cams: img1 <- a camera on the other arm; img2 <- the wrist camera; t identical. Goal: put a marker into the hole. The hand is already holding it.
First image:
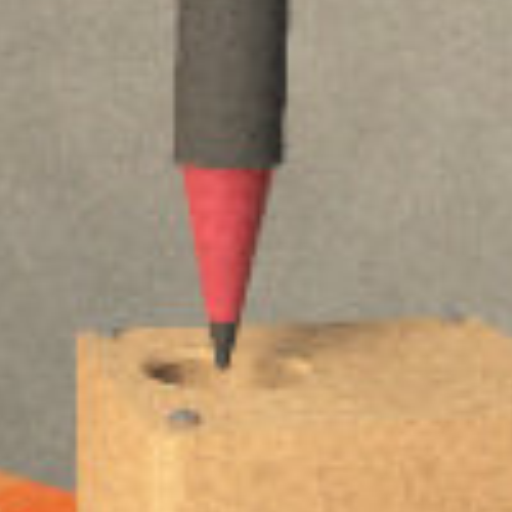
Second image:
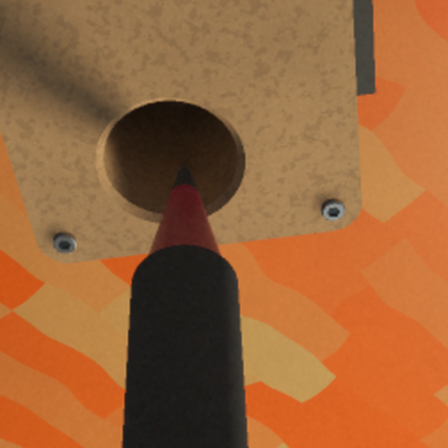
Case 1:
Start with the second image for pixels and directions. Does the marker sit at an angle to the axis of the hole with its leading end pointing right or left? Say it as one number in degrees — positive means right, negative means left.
0
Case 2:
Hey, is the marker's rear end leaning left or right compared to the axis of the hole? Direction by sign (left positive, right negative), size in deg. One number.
0
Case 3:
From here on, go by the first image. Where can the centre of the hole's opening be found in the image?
(226, 368)
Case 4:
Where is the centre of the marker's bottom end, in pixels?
(222, 370)
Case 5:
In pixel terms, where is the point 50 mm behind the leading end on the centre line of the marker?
(231, 51)
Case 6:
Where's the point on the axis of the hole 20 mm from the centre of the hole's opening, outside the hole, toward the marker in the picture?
(229, 244)
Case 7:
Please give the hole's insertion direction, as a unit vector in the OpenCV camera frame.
[-0.04, 1.00, 0.07]
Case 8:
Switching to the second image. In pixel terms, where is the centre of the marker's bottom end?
(184, 169)
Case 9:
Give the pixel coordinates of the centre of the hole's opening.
(170, 164)
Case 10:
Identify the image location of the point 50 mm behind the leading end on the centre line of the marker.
(185, 362)
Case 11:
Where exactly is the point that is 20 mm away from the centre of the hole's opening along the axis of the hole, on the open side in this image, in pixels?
(169, 231)
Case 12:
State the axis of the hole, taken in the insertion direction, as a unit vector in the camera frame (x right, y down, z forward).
[-0.03, -0.68, 0.73]
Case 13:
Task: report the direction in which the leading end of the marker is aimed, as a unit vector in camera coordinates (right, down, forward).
[-0.03, -0.68, 0.73]
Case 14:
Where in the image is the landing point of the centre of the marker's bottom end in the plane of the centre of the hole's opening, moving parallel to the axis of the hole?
(184, 168)
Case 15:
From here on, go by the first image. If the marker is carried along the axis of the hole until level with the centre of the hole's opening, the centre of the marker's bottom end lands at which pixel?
(222, 372)
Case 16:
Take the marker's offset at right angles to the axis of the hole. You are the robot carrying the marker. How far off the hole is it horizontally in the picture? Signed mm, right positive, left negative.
-0.6 mm
